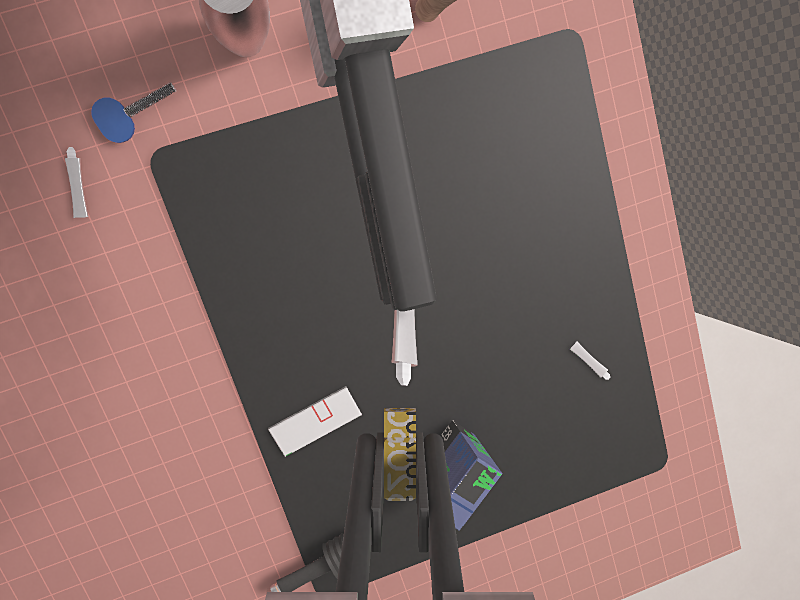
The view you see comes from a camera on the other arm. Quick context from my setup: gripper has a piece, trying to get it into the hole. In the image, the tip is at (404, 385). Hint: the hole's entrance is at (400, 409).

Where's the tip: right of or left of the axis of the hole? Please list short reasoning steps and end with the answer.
Tip at (404, 385), hole at (400, 409)
Gap along the axis ≈ 7.4 mm
Pushed straight in, it lands at (404, 414)
Its miss has a component of 4.8 px right
Scale that way ≈ 3.82 px/mm
Offset = 4.8 / 3.82 = 1.3 mm
=> Right

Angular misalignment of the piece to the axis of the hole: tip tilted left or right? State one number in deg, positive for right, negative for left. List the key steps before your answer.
Tip at (404, 385)
10 mm back along its center line: (404, 347)
If it were straight, that would be at (404, 346)
The difference has a component of 0.1 px left
At about 3.86 px/mm, that's 0.1 / 3.86 = 0.0 mm
Its tail end leans asin(0.0 / 10) = 0° that way
=> 0

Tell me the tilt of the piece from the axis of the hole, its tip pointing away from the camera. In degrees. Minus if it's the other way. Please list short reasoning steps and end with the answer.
If it were straight, the piece would be seen about 81° from end-on
It's seen about 103° from end-on
Its tail end leans 103 - 81 = 22° away from the camera, so its tip points toward the camera
=> -22

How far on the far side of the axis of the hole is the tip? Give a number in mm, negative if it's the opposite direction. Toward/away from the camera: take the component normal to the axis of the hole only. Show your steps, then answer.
Tip at (404, 385), hole at (400, 409)
Gap along the axis ≈ 7.4 mm
Pushed straight in, it lands at (404, 414)
Its miss has a component of 4.5 px toward the camera
Scale that way ≈ 0.75 px/mm
Offset = 4.5 / 0.75 = 6.0 mm
=> -6.0

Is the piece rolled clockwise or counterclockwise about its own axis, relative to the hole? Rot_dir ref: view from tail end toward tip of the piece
Counterclockwise
